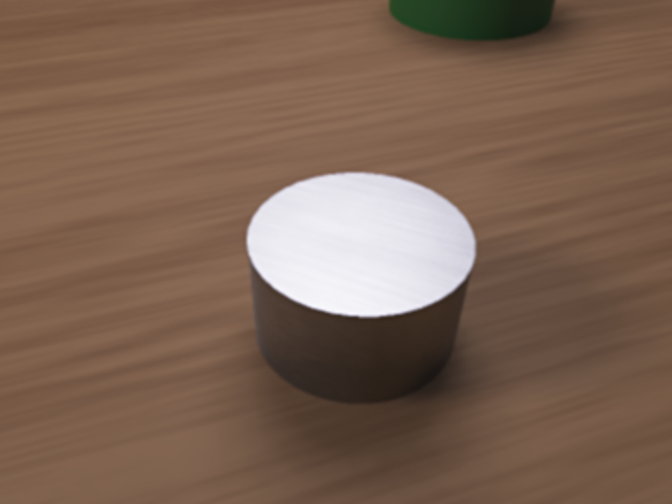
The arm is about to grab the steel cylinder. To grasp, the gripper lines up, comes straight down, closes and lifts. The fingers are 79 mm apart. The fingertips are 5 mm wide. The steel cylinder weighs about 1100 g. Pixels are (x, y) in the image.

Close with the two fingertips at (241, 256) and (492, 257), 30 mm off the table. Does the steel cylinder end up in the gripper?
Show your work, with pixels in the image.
Way in: clear.
The fingers overlap it by 9 mm from their tips.
Width at the pads: 68 mm
Once gripped, the pads press on it head-on.
Weight: about 1100 g
Center of mass: (357, 282), 1 mm horizontally from the middle of where it's gripped
The pads can hold that.
Answer: Yes.
